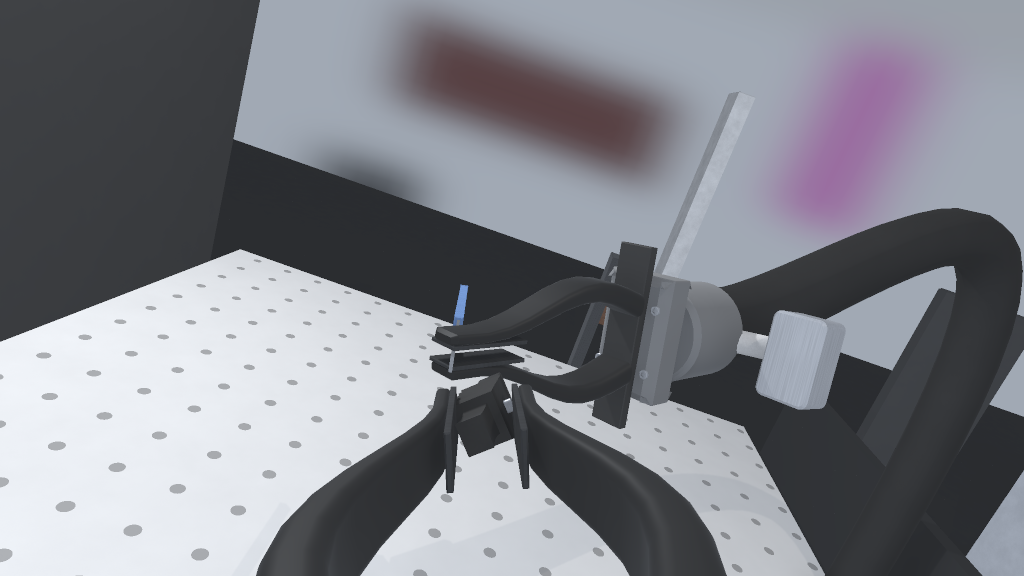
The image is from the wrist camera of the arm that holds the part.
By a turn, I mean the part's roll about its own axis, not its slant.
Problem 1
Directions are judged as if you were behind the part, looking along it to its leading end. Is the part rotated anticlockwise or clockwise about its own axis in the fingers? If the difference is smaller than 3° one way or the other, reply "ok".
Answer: anticlockwise

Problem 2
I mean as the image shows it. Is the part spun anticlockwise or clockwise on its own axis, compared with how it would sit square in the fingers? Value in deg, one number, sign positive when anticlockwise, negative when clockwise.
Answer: 21

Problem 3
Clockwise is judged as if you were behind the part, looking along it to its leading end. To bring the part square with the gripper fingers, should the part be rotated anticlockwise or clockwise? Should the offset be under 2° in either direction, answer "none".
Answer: clockwise
